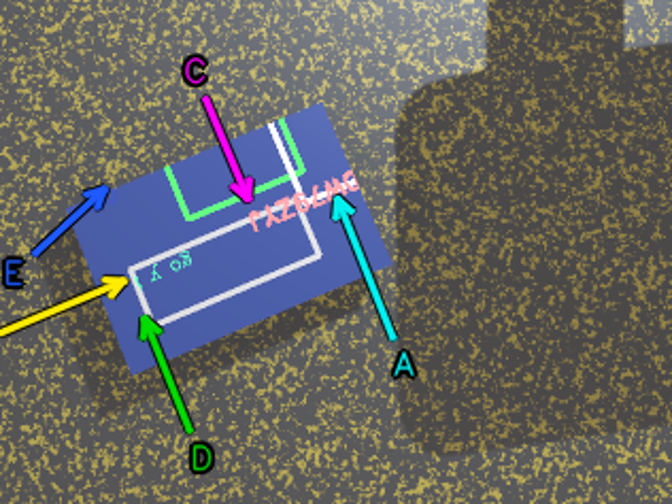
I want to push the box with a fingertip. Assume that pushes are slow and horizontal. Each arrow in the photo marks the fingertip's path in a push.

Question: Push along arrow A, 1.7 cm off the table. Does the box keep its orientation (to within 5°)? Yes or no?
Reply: No
